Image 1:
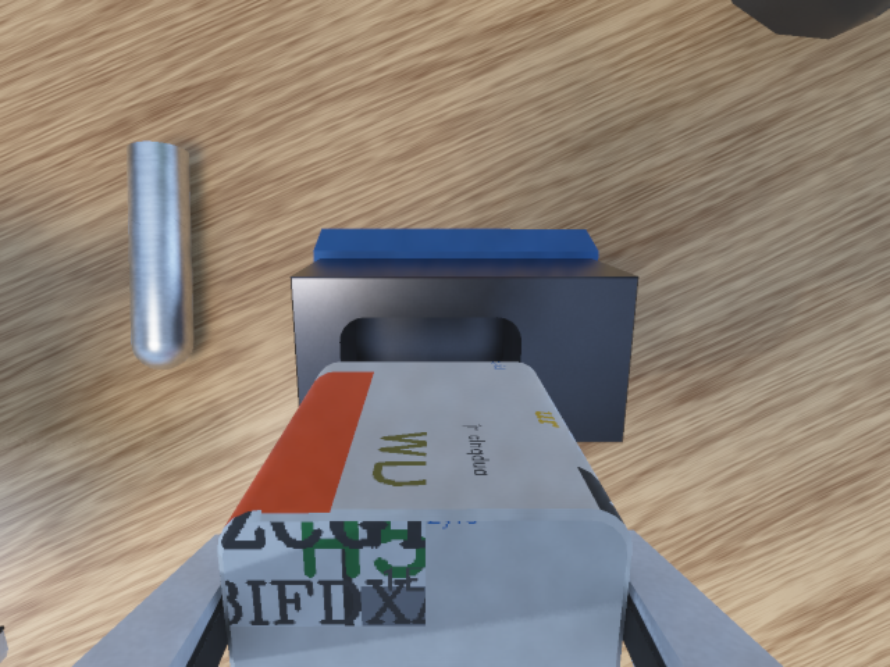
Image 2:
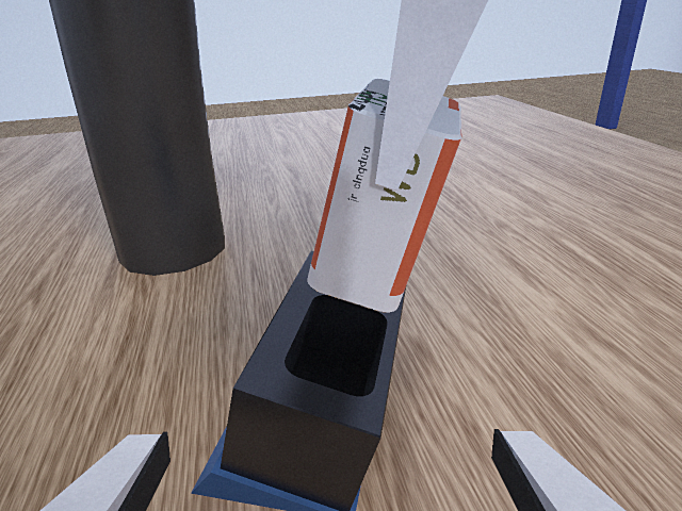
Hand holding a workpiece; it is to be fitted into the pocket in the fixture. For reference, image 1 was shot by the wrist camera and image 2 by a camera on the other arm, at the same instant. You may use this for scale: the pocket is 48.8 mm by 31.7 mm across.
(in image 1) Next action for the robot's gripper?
It's lined up and straight, so guide it straight in.
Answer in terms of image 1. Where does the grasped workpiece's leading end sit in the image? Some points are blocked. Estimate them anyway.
[427, 424]
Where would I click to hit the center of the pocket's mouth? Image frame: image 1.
[430, 374]
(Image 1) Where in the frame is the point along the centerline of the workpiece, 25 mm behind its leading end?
[427, 488]
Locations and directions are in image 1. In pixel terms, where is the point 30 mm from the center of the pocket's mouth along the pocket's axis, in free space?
[432, 418]
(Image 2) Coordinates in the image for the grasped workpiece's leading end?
[362, 264]
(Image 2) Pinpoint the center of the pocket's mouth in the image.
[340, 339]
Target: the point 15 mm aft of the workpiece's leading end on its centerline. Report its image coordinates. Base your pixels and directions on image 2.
[374, 226]
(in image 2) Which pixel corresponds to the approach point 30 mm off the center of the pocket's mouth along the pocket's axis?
[360, 274]
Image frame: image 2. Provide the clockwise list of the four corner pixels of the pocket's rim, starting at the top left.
[316, 291], [389, 314], [371, 402], [278, 371]
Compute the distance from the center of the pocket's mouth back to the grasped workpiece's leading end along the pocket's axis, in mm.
34.2
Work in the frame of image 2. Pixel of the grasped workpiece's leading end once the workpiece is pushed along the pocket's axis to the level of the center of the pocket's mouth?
[338, 340]
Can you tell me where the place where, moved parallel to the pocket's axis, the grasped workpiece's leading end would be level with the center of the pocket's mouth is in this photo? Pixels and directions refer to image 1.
[427, 372]
